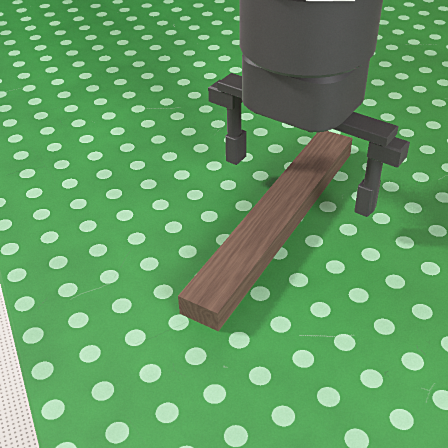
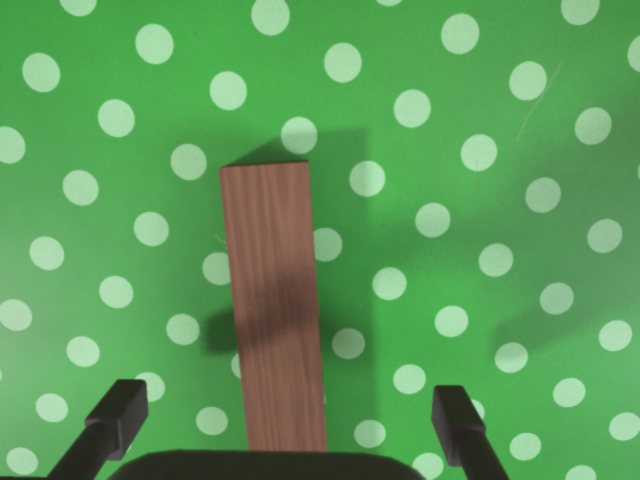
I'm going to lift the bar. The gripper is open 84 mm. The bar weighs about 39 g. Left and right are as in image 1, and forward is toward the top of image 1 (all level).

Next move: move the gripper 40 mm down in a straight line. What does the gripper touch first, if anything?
The table
